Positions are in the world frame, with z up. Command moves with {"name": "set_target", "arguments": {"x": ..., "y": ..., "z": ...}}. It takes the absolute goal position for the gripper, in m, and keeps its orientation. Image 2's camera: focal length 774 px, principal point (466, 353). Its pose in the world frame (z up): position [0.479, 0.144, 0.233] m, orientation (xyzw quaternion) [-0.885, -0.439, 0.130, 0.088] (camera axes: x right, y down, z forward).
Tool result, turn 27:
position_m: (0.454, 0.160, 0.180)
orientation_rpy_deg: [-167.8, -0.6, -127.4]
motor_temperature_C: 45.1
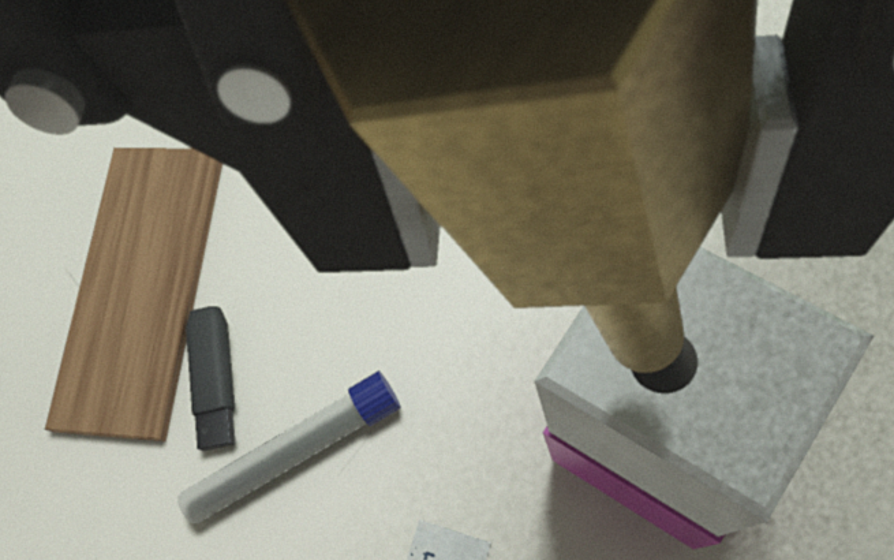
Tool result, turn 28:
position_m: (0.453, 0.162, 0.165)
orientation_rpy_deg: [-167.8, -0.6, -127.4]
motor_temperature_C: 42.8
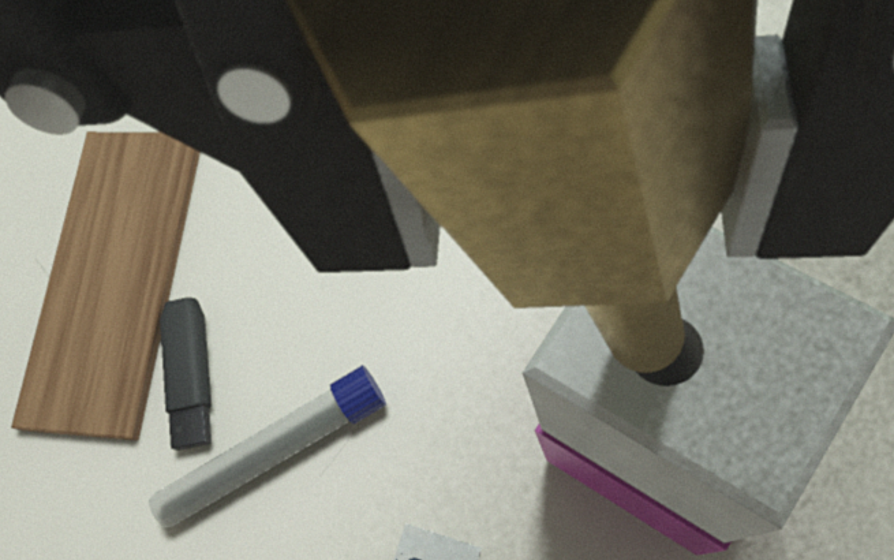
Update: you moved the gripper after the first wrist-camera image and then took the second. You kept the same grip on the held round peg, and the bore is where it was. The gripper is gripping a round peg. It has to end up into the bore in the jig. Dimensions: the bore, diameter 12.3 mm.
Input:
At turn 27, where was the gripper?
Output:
(0.454, 0.160, 0.180)
